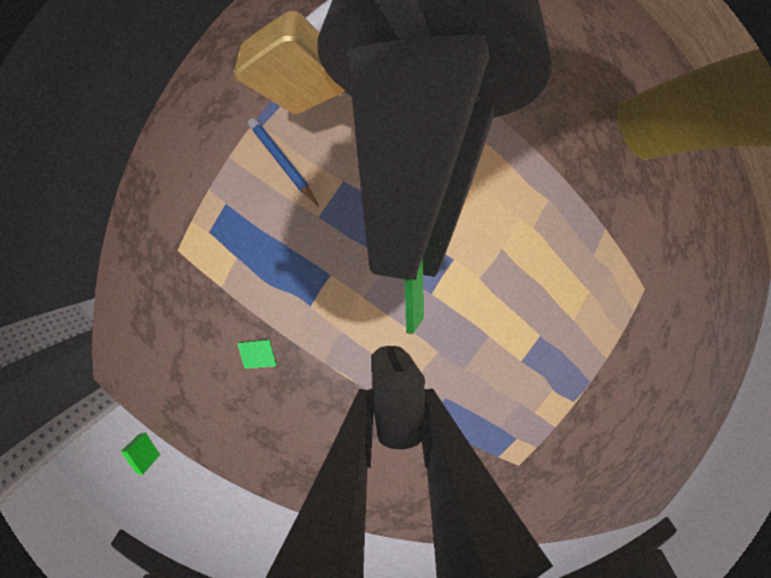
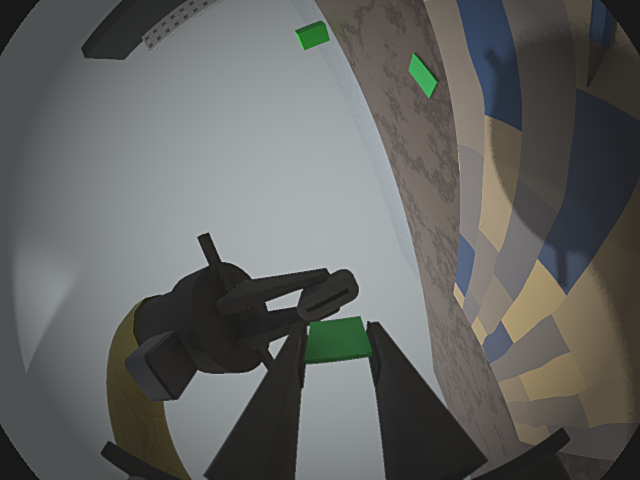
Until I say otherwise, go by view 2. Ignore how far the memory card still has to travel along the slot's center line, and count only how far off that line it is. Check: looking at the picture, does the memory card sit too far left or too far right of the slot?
Too far right

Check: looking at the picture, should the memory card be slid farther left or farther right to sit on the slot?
Farther left

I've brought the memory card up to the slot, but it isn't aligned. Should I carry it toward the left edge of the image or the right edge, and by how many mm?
The left edge, 3.3 mm

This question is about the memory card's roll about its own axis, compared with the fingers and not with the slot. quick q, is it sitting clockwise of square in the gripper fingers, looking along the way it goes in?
no

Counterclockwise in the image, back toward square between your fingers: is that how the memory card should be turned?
No

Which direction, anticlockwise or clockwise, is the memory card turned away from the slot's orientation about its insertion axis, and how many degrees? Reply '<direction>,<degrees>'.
clockwise,21

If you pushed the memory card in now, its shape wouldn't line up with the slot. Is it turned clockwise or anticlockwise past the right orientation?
It's turned clockwise past it.

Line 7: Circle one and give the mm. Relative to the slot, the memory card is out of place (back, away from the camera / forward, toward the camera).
Back, away from the camera, 6.6 mm

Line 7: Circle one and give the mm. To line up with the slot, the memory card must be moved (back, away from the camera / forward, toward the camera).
Forward, toward the camera, 6.6 mm

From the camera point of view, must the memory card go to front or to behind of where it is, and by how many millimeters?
To front, 6.6 mm
